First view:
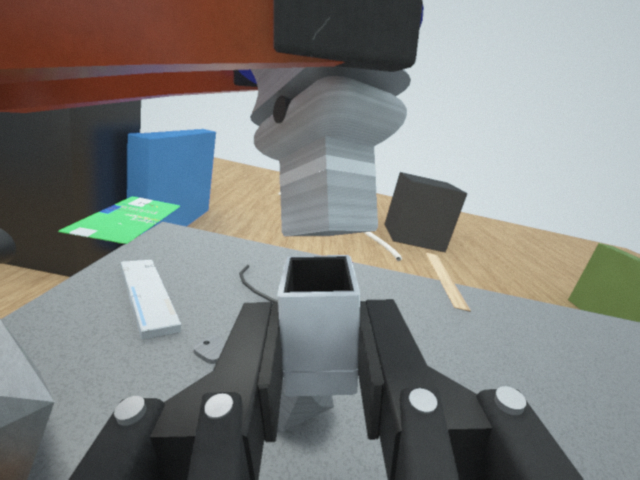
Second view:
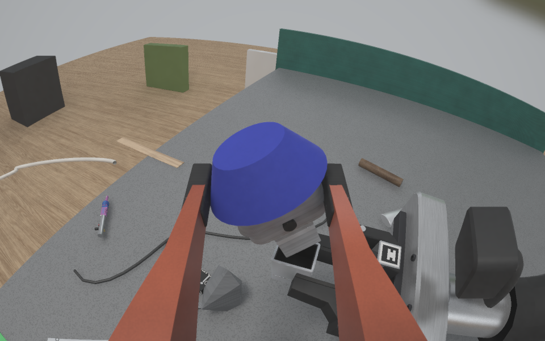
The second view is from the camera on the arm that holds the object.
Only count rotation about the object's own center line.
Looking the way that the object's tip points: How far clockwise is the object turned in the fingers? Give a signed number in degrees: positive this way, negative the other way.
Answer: -16

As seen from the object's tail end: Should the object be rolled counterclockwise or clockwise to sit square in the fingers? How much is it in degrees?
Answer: Clockwise, 16 deg
